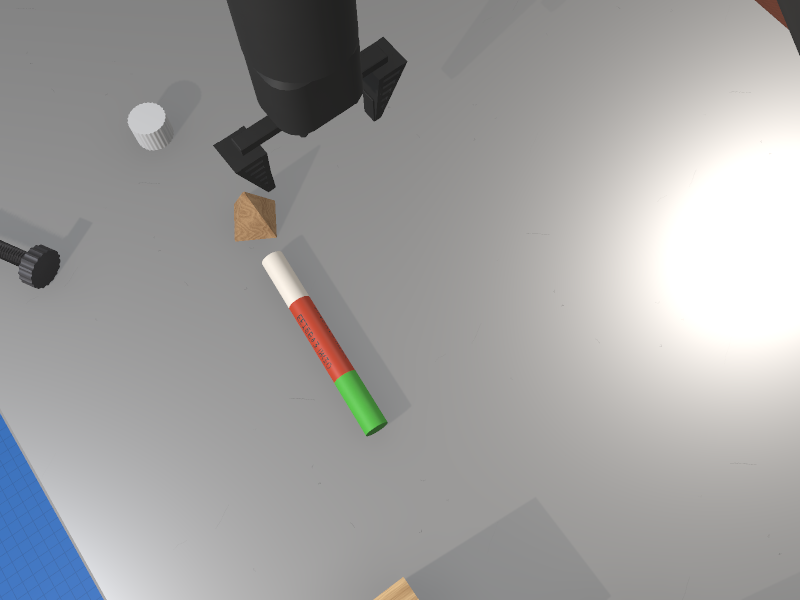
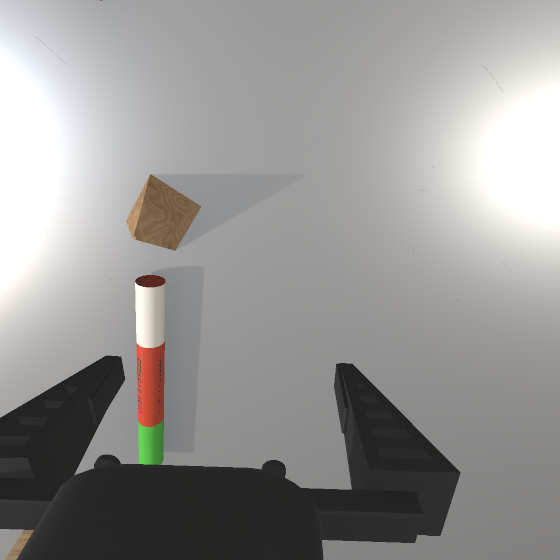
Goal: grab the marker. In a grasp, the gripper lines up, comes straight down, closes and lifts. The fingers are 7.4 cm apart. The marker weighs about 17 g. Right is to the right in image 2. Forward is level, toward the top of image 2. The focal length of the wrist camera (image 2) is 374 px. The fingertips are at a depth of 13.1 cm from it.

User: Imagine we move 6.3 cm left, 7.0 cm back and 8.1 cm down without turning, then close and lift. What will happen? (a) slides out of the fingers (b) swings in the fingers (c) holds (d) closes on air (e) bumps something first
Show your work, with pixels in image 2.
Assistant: Open fingertips: [94, 376] and [212, 380]
Their height above the table: 0.8 cm
Way in: clear.
The fingers overlap it by 0.9 cm from their tips.
Width at the pads: 1.6 cm
Once gripped, the pads press on it about 5° from head-on.
Weight: about 17 g
Center of mass: [151, 381], 0.2 cm horizontally from the middle of where it's gripped
The pads can hold that.
Answer: c
